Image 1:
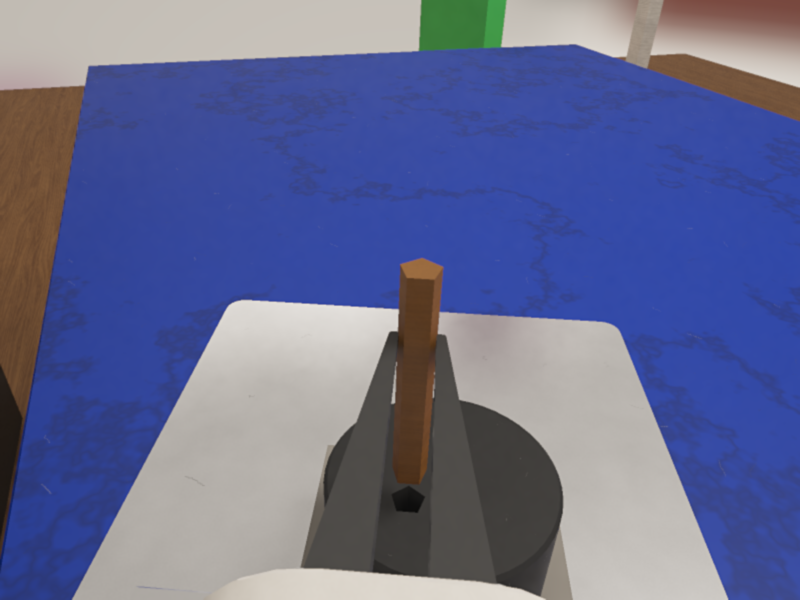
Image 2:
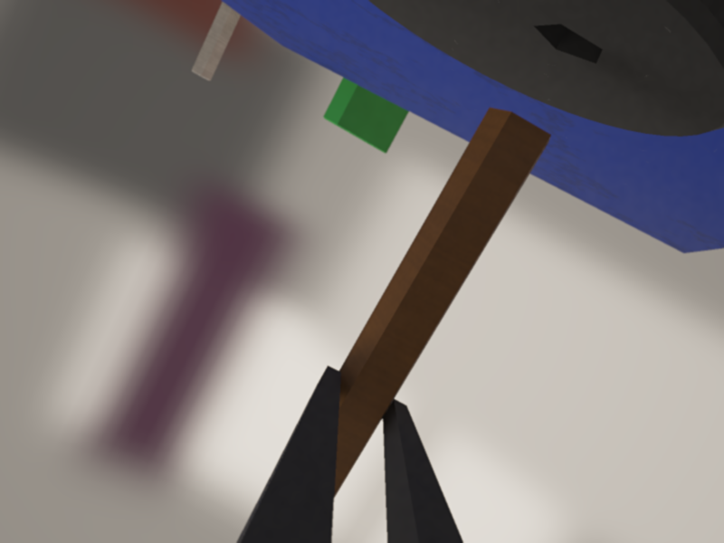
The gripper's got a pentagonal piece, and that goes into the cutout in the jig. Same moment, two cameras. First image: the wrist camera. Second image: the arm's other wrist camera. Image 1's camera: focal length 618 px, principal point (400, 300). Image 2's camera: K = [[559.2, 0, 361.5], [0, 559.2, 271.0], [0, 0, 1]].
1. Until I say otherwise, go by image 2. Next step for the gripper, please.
It's lined up and straight, so slide it straight in.
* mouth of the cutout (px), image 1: (407, 499)
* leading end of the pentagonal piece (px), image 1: (409, 472)
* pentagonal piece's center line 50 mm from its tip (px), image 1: (415, 368)
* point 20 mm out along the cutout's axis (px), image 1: (410, 464)
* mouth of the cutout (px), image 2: (569, 42)
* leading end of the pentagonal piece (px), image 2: (522, 124)
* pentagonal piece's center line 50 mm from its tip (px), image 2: (388, 352)
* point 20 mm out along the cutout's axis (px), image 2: (509, 145)
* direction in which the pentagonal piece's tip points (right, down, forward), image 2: [0.48, -0.86, -0.19]
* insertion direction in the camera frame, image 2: [0.48, -0.86, -0.19]
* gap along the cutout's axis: 0.016 m
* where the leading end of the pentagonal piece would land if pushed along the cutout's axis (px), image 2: (570, 43)
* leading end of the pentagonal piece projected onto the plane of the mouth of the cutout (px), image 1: (407, 499)
